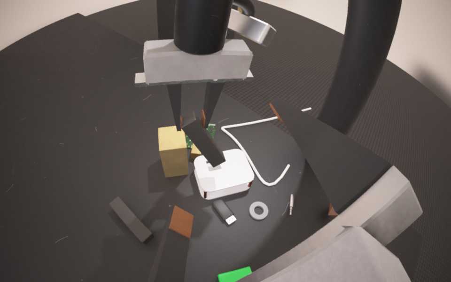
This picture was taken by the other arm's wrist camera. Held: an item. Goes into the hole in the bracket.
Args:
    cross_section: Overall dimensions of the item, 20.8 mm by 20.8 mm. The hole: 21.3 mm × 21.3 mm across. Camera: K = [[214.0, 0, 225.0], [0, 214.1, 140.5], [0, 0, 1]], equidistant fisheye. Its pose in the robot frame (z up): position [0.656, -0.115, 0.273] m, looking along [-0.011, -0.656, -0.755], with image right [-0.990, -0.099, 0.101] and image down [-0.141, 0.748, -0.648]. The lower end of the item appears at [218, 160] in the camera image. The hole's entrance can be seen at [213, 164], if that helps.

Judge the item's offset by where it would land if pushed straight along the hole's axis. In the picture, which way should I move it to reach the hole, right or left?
left

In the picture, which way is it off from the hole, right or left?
right

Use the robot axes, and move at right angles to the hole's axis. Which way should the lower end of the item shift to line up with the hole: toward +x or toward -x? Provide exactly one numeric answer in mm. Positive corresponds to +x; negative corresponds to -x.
7.1

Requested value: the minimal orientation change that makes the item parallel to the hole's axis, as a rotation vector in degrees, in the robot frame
[-1, -31, 0]

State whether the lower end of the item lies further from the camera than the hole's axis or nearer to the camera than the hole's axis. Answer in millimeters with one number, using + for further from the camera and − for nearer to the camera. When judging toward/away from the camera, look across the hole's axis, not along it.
-16.9

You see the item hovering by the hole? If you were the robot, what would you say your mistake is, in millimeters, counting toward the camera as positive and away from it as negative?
+16.9 mm

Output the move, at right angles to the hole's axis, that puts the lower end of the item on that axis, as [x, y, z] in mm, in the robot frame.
[7.1, -16.7, 0.0]

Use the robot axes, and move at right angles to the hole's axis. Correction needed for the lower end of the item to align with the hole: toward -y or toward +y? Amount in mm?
-y, 16.7 mm

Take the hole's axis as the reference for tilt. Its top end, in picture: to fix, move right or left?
right

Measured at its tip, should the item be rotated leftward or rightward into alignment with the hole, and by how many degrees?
Leftward, 31°

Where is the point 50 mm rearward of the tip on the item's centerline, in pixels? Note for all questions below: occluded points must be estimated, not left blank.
[201, 137]

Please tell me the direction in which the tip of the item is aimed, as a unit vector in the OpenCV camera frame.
[0.43, 0.64, 0.64]

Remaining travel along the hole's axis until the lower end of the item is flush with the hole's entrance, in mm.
Unclear from this far: roughly 22 to 58 mm. A closer look would help.

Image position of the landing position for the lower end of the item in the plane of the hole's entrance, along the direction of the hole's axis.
[216, 174]

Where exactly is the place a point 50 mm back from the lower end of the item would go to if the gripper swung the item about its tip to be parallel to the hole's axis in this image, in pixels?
[221, 136]
